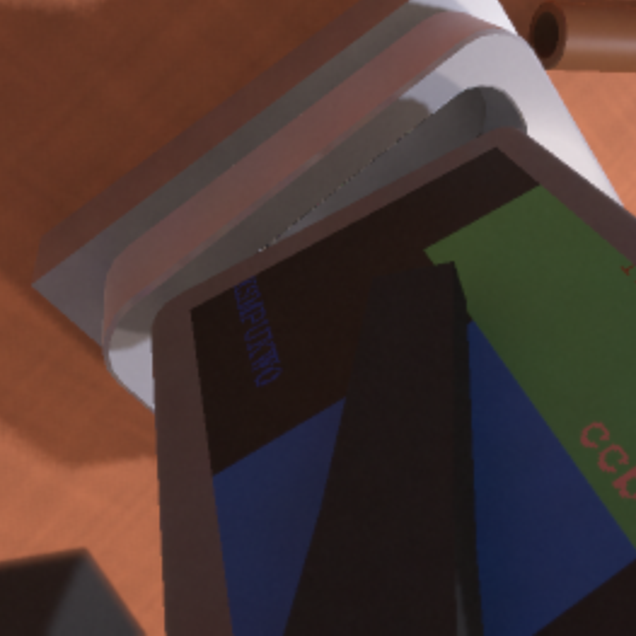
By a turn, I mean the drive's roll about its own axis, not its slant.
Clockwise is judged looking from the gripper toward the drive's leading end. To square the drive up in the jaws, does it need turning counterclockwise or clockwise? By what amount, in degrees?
clockwise, 4 deg
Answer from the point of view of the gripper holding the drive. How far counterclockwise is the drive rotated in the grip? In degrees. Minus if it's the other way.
+4
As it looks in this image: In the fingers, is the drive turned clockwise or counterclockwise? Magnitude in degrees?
counterclockwise, 4 deg
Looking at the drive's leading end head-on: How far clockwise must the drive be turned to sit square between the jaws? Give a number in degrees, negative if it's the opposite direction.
-4
